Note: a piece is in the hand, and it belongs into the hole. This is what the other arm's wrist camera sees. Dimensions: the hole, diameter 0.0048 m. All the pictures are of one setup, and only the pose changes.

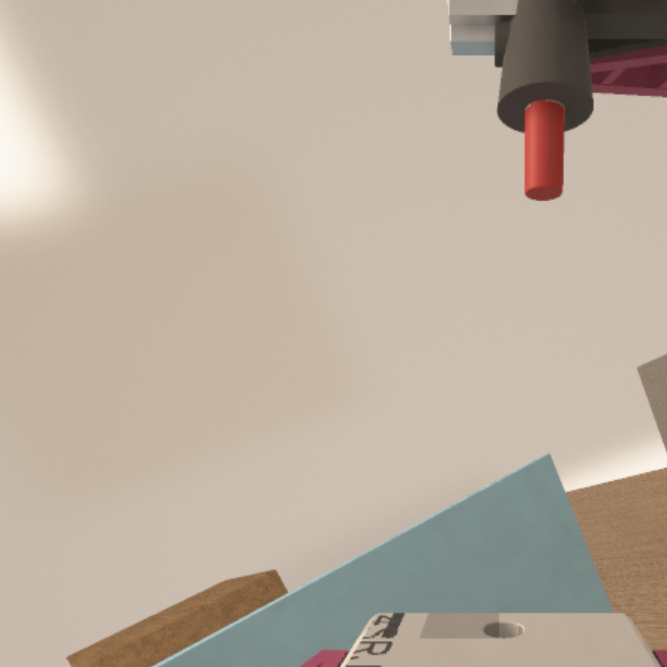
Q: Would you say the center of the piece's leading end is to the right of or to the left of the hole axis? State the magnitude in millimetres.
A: right, 4.2 mm
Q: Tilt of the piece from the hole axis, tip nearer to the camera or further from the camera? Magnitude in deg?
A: 0°
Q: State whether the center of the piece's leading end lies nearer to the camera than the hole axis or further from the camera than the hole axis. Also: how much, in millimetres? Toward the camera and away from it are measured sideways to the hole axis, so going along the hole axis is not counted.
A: further, 7.9 mm
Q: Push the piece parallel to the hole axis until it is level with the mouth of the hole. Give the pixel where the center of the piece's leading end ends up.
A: (536, 606)

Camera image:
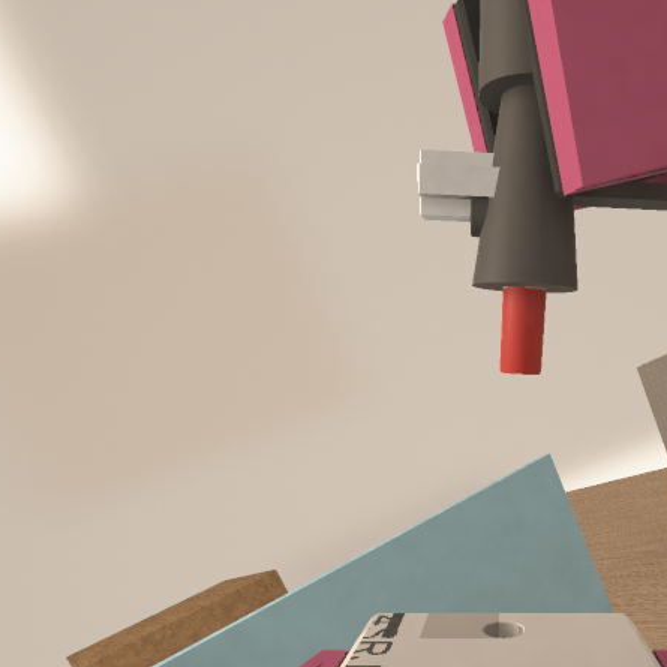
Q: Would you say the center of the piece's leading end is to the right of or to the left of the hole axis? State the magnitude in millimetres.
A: right, 1.8 mm
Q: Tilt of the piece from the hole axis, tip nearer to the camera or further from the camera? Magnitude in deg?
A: further, 7°
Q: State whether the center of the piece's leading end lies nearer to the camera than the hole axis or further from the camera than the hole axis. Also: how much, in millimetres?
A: nearer, 1.3 mm
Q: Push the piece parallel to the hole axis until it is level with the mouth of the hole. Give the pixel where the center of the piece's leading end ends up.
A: (518, 633)

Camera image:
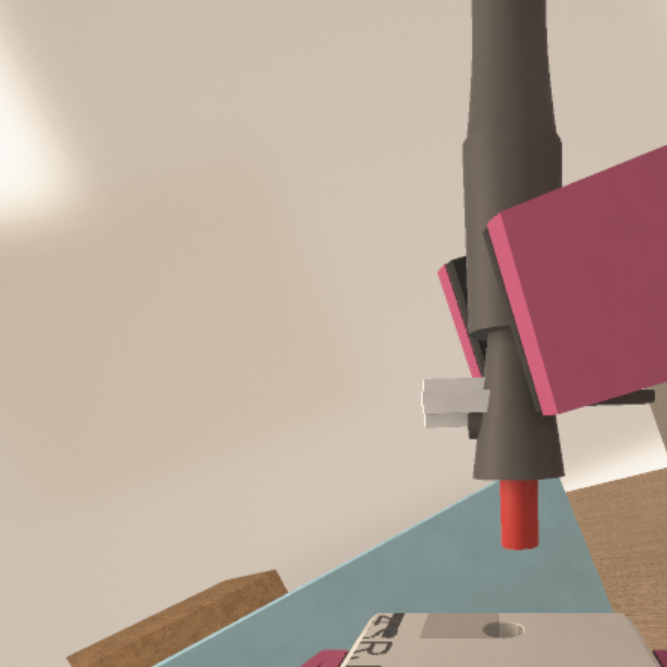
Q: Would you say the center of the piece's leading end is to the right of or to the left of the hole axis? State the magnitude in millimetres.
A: right, 1.9 mm
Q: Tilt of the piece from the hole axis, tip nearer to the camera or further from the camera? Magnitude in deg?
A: nearer, 2°
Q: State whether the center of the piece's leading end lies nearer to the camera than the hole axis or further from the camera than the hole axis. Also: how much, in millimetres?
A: further, 0.7 mm
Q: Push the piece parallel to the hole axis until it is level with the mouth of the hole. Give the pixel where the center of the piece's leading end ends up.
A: (519, 626)

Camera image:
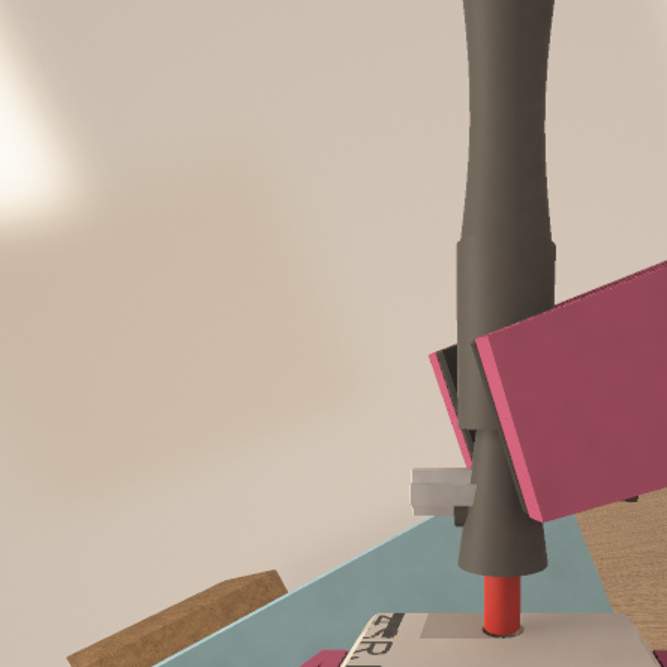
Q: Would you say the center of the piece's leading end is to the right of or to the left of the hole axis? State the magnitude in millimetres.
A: left, 0.2 mm
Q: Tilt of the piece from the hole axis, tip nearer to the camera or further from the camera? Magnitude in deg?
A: 0°
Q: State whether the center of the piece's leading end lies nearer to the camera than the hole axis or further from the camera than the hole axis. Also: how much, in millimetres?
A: 0.0 mm
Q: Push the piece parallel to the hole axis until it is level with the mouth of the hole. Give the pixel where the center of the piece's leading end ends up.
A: (502, 629)

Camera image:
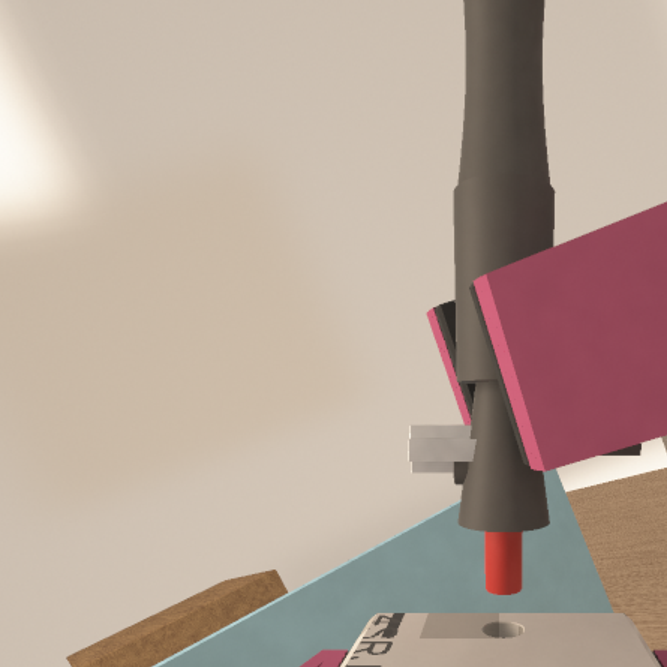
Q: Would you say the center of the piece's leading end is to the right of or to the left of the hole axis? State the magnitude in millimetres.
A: 0.0 mm
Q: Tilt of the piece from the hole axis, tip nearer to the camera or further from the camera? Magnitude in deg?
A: 0°
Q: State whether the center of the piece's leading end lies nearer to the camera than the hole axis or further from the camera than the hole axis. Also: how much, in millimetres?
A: further, 0.1 mm
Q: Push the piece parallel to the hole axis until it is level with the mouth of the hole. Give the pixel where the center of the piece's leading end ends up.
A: (503, 628)
